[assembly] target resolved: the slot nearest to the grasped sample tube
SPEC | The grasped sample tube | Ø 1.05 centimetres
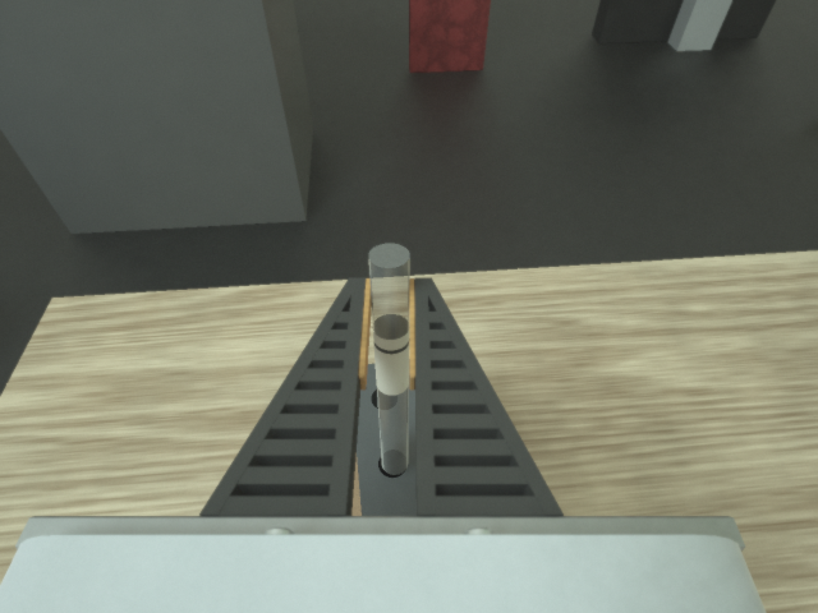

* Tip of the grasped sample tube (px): [394, 463]
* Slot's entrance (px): [392, 463]
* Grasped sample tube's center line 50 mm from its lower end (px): [392, 384]
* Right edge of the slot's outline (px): [407, 462]
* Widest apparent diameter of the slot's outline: 29 px
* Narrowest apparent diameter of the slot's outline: 28 px
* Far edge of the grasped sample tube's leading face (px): [394, 453]
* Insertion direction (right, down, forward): [0.00, 0.66, 0.75]
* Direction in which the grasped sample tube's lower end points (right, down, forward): [-0.01, 0.73, 0.68]
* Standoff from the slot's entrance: 1 mm
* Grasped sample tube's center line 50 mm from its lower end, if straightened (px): [391, 398]
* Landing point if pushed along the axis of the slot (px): [394, 464]

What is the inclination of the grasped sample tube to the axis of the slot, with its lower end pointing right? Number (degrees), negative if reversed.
-1

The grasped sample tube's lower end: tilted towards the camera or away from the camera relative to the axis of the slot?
Towards

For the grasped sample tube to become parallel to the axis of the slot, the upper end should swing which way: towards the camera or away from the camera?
Towards

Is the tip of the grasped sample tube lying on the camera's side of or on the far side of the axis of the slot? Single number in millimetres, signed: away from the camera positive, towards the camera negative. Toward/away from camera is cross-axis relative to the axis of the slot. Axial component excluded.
0
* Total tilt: 6 deg
